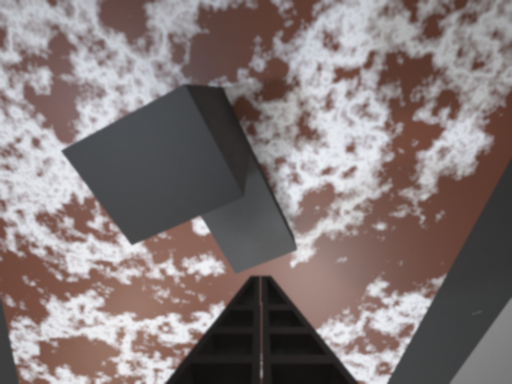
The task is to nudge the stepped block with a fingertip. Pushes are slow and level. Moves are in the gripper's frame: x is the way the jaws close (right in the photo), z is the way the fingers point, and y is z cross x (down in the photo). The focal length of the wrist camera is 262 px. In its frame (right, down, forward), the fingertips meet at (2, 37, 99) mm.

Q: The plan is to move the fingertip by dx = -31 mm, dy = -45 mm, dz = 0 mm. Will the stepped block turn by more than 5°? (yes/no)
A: yes

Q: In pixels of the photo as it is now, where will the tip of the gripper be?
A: (163, 174)
